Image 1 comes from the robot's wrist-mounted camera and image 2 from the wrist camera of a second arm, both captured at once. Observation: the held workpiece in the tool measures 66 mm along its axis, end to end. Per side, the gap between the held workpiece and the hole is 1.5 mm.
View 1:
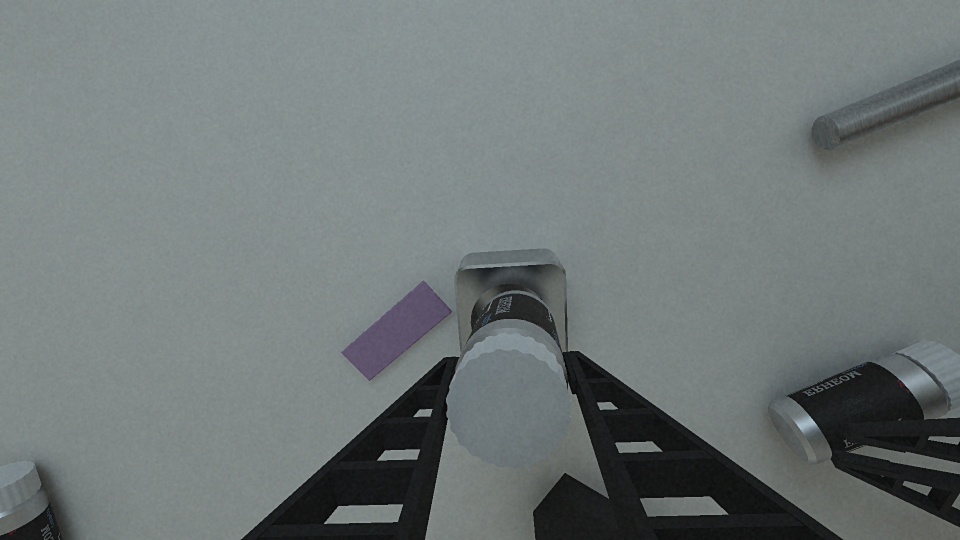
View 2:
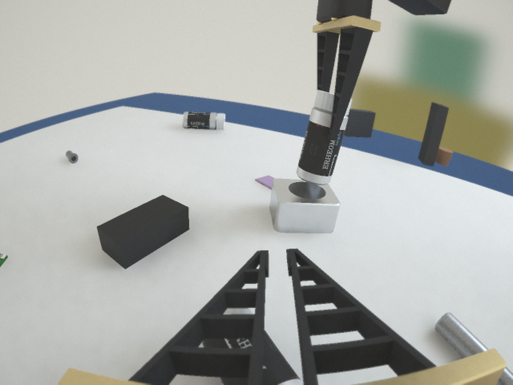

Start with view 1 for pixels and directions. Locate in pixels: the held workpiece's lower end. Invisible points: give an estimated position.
[516, 326]

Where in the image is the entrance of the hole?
[509, 321]

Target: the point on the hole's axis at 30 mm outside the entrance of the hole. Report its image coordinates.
[511, 354]

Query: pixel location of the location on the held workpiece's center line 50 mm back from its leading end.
[510, 379]

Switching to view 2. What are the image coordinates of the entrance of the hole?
[307, 190]

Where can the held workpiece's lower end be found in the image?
[312, 178]

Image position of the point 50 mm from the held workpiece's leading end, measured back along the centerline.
[329, 116]

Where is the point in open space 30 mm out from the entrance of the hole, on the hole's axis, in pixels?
[313, 154]

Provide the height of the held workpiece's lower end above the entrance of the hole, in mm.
10.9 mm

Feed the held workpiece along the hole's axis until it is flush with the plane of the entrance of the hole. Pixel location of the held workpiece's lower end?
[310, 191]

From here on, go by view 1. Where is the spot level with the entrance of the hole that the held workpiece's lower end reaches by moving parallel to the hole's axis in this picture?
[515, 316]

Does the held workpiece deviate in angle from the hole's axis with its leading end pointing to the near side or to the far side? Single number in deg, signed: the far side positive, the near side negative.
6

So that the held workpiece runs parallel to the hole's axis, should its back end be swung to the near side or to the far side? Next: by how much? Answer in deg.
Far side, 6°

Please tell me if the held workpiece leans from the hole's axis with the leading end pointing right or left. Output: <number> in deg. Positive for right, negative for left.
3

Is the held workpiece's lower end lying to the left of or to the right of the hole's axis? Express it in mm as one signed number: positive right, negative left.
2.4

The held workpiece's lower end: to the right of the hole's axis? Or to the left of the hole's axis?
Right

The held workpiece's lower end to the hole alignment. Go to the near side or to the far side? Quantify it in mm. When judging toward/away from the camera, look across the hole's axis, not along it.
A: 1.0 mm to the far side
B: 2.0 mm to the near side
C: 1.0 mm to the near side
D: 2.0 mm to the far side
D

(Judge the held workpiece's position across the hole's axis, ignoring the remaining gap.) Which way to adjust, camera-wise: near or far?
Far.
